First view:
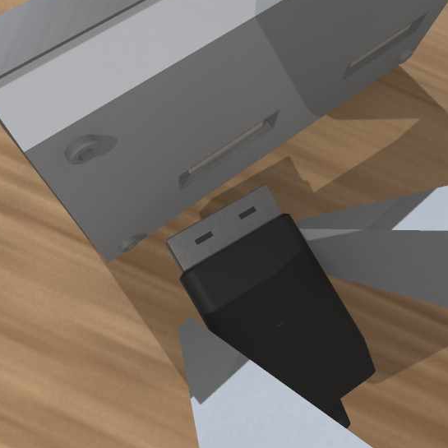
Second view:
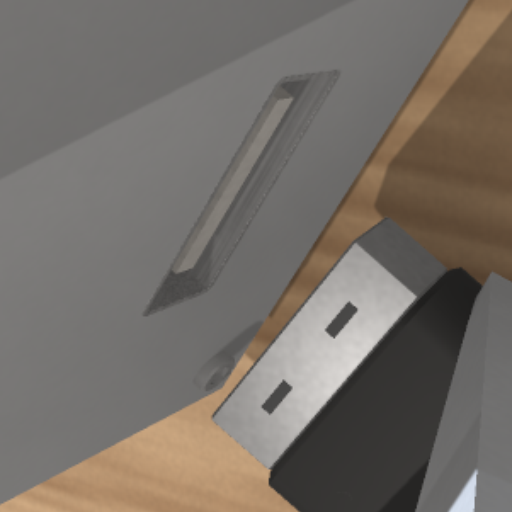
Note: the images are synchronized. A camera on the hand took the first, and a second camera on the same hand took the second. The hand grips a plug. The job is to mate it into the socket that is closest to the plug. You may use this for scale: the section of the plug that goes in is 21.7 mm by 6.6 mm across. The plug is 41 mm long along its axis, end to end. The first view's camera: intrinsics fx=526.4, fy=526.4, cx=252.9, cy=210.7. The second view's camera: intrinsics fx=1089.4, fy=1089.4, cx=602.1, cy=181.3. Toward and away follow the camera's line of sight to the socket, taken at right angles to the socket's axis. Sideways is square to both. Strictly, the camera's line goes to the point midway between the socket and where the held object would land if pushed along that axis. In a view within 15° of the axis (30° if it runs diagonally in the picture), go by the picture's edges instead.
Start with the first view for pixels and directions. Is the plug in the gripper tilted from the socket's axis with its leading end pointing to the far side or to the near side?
Near side

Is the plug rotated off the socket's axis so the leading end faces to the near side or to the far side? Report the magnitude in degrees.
Near side, 7°

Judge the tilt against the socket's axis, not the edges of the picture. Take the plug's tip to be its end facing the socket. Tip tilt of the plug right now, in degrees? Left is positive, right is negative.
-7°

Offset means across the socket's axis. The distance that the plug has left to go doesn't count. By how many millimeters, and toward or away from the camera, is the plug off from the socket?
2.9 mm away from the camera.

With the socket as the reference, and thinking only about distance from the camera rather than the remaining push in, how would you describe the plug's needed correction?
Closer to the camera

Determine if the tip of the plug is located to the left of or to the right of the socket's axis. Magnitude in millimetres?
Left, 9.7 mm

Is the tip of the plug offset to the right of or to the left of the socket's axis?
Left
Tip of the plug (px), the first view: [215, 213]
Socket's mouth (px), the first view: [229, 150]
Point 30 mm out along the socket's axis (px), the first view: [329, 275]
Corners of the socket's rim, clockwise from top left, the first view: [180, 175], [277, 110], [272, 128], [181, 188]
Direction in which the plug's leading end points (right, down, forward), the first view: [-0.51, -0.86, 0.06]
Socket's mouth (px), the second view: [241, 194]
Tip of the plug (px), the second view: [297, 317]
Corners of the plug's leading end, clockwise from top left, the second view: [353, 239], [387, 215], [249, 383], [209, 418]
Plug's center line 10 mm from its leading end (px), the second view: [388, 396]
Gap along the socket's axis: 7.3 mm
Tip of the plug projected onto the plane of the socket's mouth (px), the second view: [234, 260]
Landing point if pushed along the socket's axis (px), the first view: [192, 184]

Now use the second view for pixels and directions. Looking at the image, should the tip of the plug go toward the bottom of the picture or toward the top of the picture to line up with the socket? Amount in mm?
Up, 4.2 mm

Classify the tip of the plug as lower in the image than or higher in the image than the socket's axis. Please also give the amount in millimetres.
Lower, 4.2 mm
